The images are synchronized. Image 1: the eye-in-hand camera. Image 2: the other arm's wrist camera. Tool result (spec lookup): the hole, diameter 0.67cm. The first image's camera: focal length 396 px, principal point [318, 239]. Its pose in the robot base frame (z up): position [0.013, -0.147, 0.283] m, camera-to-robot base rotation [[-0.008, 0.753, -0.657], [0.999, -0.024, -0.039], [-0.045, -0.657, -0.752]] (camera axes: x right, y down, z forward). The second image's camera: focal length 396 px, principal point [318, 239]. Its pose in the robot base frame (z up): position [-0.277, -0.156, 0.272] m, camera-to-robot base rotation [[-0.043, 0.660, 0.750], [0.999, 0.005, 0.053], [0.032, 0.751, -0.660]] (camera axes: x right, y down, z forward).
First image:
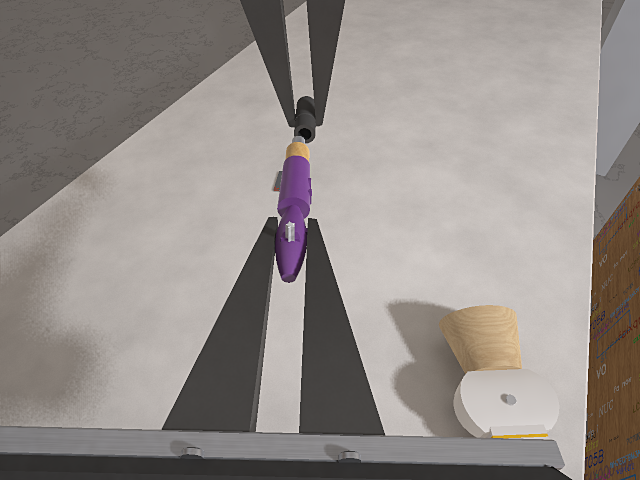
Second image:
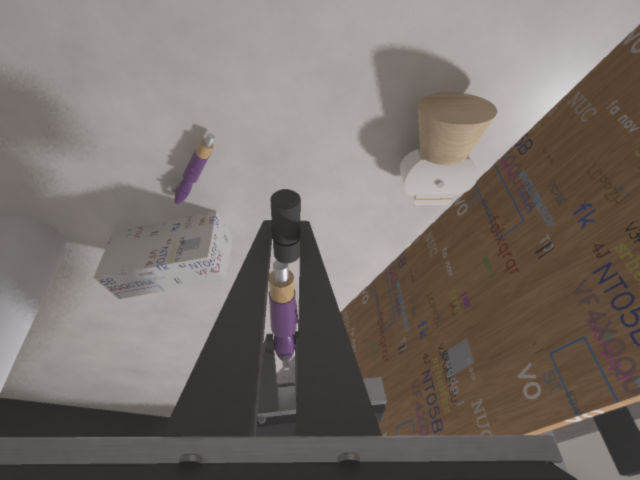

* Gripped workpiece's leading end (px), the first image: [298, 141]
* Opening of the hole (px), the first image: [304, 134]
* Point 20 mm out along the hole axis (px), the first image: [303, 158]
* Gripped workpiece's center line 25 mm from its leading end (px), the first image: [296, 173]
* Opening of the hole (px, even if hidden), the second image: [286, 253]
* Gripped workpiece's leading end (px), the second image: [280, 264]
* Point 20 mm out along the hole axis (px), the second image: [287, 283]
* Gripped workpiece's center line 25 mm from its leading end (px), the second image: [282, 299]
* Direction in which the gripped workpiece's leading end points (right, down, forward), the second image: [0.04, -0.69, -0.73]
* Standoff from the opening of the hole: 6.5 mm
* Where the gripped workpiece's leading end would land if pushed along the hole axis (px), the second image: [280, 254]
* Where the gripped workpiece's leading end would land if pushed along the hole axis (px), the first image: [299, 133]

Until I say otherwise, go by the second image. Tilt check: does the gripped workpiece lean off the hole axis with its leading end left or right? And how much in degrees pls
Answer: 0.2° left

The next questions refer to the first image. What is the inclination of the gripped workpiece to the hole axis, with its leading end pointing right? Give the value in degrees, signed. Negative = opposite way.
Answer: -0.2
